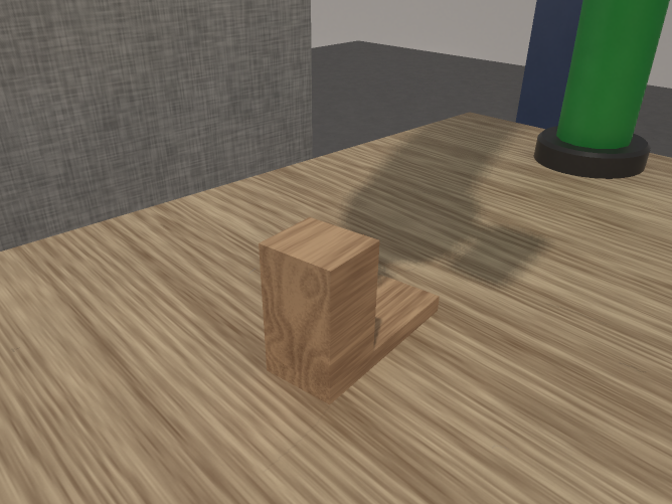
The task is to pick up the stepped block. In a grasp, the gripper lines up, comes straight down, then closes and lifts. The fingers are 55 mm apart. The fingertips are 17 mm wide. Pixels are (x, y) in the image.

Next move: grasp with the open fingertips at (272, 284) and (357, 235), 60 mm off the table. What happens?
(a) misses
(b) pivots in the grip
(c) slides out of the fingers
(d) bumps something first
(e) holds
e
